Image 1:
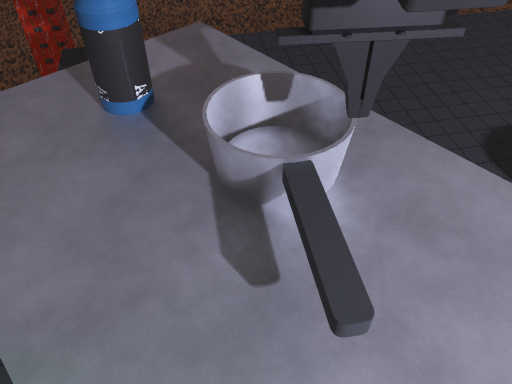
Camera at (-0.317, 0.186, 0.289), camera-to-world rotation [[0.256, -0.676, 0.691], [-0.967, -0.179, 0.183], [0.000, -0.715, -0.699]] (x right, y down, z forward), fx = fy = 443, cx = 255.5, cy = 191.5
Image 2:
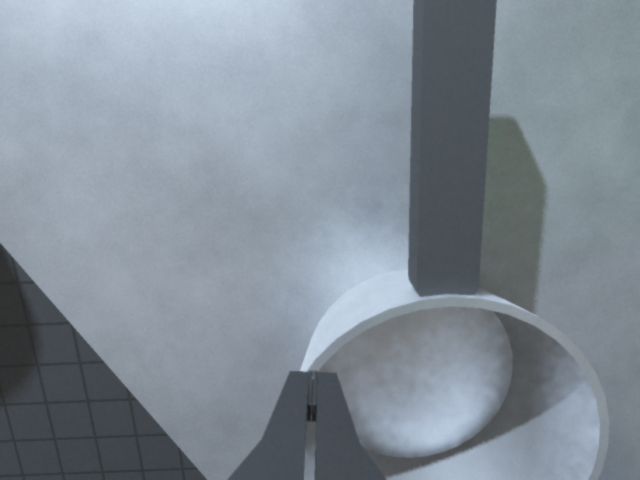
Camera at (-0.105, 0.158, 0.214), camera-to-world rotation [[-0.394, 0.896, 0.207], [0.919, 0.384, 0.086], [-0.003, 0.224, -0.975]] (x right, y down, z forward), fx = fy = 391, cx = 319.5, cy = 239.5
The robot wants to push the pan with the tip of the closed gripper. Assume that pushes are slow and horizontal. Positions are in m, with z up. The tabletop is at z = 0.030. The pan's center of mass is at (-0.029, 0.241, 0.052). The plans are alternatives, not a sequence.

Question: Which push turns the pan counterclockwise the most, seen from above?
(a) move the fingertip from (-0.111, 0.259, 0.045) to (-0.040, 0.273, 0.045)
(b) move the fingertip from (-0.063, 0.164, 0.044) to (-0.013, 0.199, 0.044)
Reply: (b)

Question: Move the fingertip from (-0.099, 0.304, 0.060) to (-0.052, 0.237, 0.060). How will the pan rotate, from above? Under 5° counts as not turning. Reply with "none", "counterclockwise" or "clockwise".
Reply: counterclockwise

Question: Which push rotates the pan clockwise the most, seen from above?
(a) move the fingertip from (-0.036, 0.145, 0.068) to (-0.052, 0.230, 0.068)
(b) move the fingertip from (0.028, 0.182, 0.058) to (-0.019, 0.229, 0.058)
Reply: (a)

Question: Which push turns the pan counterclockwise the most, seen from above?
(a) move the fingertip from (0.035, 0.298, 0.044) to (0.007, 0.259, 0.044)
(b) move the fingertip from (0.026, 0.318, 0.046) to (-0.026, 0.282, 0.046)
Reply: (b)

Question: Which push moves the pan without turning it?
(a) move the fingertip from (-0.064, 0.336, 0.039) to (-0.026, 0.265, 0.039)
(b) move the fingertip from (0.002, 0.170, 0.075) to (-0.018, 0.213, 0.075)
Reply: (b)
